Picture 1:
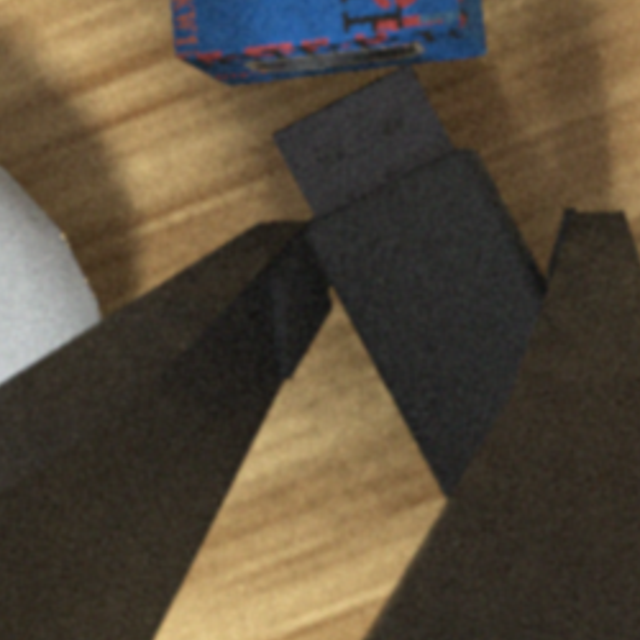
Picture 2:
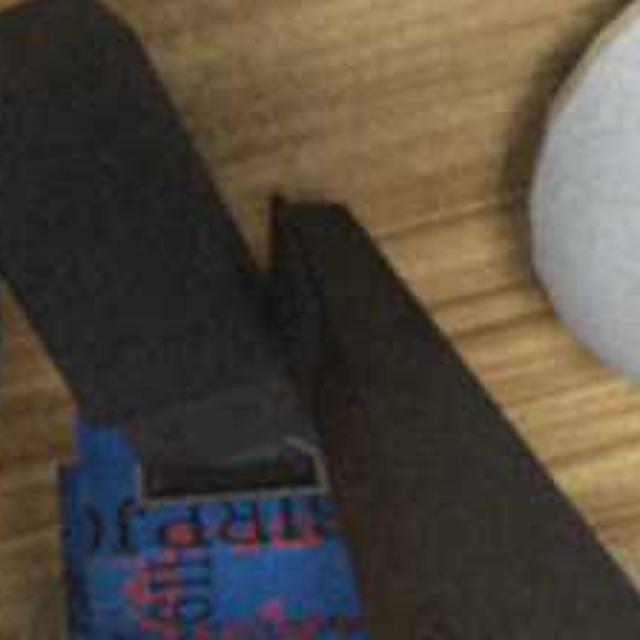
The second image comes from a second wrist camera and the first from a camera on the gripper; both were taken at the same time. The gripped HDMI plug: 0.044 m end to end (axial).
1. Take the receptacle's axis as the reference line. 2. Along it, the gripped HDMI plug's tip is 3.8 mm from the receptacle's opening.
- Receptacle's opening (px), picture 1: [338, 58]
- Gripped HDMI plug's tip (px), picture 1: [343, 98]
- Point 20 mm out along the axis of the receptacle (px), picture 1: [361, 275]
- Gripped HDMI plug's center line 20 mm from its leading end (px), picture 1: [446, 292]
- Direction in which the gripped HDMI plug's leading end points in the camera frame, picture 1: [-0.46, -0.89, -0.07]
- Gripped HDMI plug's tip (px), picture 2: [227, 439]
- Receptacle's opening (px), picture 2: [228, 468]
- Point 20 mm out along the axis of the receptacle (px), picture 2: [224, 304]
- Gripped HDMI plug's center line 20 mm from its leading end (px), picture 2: [130, 266]
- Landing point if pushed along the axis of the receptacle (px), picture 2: [228, 469]
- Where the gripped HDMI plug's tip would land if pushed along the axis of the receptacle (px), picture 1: [339, 58]

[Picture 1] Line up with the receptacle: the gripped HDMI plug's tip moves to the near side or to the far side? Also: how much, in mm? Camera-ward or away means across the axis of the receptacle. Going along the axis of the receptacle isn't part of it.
0.0 mm

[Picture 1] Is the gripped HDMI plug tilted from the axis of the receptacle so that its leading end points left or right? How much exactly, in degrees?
22 degrees left

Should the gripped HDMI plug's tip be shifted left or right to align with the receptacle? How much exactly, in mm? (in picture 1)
0.1 mm left

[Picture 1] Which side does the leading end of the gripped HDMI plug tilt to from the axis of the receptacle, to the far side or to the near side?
Near side

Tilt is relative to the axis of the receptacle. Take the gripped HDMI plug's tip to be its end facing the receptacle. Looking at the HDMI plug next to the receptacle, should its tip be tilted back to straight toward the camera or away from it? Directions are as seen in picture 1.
Its tip should be tilted back away from the camera.

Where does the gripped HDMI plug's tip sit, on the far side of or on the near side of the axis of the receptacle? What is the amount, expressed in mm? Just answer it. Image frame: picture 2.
0.0 mm
